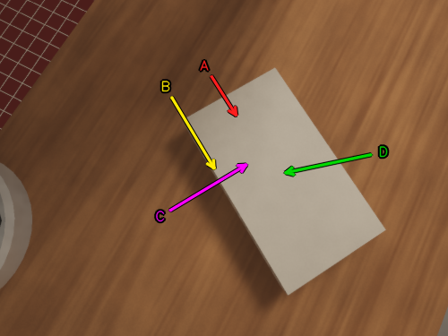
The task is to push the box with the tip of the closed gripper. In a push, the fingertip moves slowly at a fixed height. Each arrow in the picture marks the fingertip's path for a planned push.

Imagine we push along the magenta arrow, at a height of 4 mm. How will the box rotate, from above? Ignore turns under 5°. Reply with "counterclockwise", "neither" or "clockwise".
clockwise
